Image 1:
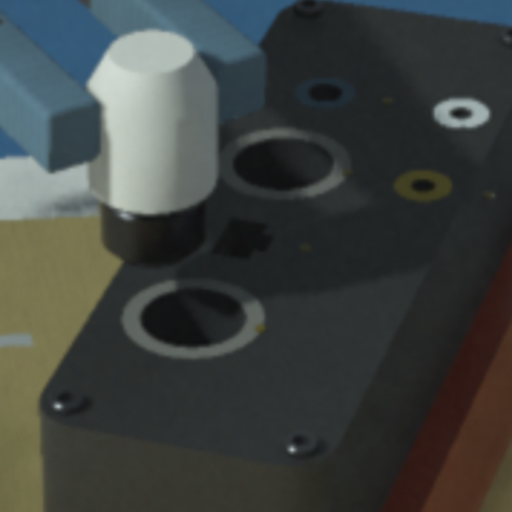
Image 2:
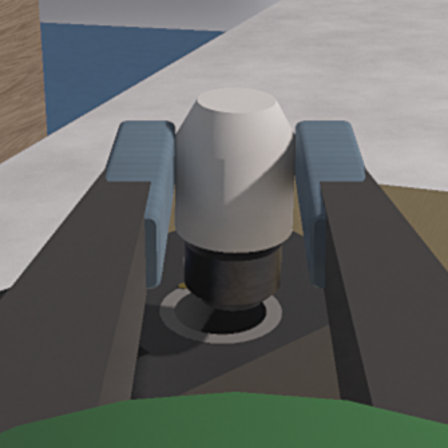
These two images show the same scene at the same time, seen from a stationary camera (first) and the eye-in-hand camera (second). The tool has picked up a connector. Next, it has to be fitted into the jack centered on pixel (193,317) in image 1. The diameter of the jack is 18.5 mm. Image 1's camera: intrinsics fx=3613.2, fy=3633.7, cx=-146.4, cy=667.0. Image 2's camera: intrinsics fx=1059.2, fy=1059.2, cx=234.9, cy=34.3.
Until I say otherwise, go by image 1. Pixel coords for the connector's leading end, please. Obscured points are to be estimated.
x=153, y=248
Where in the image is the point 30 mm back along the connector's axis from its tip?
x=151, y=96
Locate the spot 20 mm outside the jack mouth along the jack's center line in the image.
x=192, y=219
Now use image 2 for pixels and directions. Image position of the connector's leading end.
x=231, y=293
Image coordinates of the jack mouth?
x=220, y=310
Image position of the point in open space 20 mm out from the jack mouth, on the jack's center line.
x=222, y=218
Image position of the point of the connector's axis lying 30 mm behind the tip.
x=235, y=144
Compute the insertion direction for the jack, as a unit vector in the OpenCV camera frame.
[-0.02, 0.97, 0.26]
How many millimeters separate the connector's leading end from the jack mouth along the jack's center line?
9.3 mm
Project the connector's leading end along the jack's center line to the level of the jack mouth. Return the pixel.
x=230, y=337
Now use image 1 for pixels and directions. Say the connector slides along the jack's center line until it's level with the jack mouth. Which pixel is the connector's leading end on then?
x=153, y=294
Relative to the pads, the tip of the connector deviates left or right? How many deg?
right, 1 degree
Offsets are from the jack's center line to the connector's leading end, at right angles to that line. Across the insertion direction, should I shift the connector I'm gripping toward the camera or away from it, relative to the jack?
I should shift it toward the camera.
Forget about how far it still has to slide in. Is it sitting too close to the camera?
No
